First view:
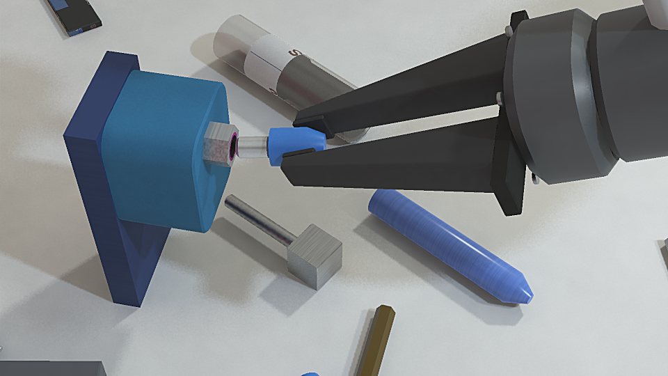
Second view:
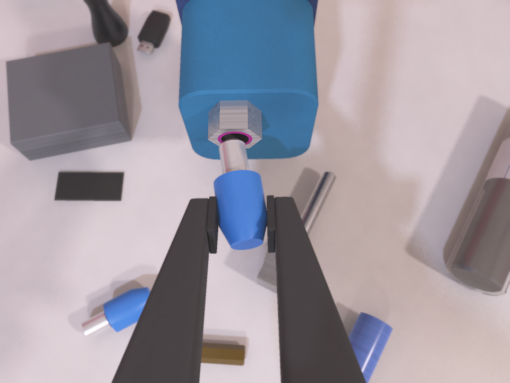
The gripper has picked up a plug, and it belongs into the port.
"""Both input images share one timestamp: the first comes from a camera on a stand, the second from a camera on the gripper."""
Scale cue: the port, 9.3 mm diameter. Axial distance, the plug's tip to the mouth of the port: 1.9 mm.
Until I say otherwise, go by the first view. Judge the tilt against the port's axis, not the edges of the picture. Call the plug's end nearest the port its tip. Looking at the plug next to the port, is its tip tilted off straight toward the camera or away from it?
Its tip is tilted off toward the camera.
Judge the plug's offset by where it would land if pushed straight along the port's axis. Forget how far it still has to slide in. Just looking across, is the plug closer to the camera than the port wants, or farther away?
closer
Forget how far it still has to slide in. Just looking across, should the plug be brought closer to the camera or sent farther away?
farther away
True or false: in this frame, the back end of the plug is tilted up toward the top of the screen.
True
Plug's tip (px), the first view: (236, 147)
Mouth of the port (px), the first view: (233, 146)
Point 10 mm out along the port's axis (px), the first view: (257, 150)
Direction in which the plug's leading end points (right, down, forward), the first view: [-0.99, 0.01, 0.10]
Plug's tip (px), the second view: (231, 143)
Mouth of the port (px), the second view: (235, 139)
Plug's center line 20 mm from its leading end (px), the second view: (239, 198)
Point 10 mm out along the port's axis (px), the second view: (235, 167)
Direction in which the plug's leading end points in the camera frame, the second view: [-0.15, -0.90, 0.41]
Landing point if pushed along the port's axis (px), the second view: (231, 138)
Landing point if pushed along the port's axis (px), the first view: (232, 146)
